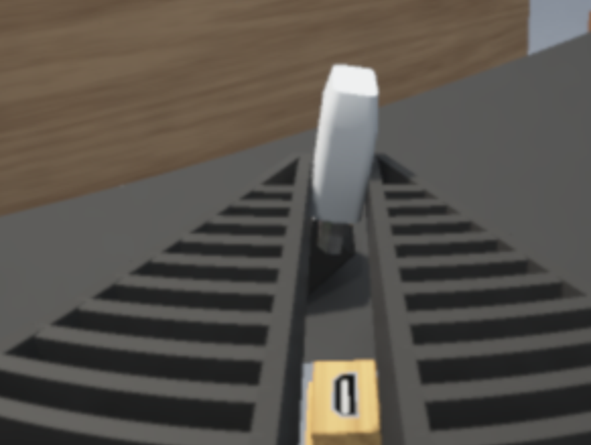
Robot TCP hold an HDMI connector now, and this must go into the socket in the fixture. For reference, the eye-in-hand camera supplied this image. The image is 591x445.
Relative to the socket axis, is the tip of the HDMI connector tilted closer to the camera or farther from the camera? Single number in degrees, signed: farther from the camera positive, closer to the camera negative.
1
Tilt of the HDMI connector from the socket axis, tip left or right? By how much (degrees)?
10° left
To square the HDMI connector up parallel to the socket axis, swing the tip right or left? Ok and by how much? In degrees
10° right
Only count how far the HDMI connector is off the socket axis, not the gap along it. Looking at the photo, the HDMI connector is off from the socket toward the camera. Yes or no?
No
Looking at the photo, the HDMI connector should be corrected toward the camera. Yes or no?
Yes
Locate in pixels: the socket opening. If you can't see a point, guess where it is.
(344, 394)
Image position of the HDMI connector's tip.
(329, 235)
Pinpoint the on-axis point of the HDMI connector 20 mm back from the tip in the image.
(342, 152)
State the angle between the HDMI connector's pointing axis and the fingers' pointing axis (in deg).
90
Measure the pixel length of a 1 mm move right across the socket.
4.2
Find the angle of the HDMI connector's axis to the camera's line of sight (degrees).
57
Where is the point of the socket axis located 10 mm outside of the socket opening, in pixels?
(343, 366)
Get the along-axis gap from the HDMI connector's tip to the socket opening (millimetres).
44.2
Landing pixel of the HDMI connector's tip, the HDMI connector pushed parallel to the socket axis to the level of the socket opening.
(337, 380)
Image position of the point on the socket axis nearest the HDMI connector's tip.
(337, 248)
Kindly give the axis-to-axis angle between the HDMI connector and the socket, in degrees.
10
